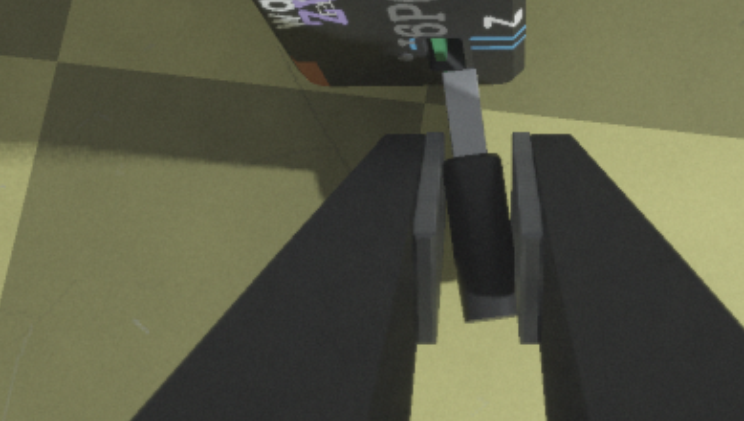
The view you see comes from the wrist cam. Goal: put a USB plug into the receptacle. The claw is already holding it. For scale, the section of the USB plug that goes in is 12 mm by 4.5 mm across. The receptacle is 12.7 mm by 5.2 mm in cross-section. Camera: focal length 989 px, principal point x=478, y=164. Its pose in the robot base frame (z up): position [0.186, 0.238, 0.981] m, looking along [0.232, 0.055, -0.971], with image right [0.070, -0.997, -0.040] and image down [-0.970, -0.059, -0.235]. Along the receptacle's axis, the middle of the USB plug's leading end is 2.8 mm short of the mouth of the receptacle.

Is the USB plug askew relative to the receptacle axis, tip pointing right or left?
Left
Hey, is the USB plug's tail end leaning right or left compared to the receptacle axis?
Right
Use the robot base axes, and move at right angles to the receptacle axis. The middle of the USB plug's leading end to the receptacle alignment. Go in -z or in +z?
+z
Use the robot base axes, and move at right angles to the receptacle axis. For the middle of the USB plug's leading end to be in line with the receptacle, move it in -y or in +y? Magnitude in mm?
+y, 2 mm
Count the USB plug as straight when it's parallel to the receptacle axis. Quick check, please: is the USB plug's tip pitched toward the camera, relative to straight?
Yes
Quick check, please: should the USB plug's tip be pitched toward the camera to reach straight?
No
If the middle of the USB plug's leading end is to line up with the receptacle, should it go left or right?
Left
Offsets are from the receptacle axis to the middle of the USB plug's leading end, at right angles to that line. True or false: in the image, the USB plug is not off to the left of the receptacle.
True
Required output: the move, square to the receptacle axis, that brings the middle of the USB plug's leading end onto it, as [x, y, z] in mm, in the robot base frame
[-0.1, 1.8, 2.8]
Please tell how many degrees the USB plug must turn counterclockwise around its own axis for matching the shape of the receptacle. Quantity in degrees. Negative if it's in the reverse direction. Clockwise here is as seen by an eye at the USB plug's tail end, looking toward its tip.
2
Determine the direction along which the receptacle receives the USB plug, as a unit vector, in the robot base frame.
[1.00, 0.07, 0.00]
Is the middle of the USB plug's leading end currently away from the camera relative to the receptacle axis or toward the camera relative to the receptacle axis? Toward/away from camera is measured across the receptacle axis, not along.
Away
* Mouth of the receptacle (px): x=445, y=55
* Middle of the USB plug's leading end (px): x=459, y=80
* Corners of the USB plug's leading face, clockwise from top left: x=441, y=71, x=475, y=66, x=475, y=89, x=444, y=93
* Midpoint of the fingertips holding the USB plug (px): x=478, y=177
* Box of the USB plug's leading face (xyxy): [441, 66, 475, 93]
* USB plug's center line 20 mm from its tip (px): x=479, y=224
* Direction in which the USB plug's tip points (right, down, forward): [-0.14, -0.98, 0.18]
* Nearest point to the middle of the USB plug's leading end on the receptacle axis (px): x=445, y=74
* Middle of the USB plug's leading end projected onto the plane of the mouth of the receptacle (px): x=459, y=61
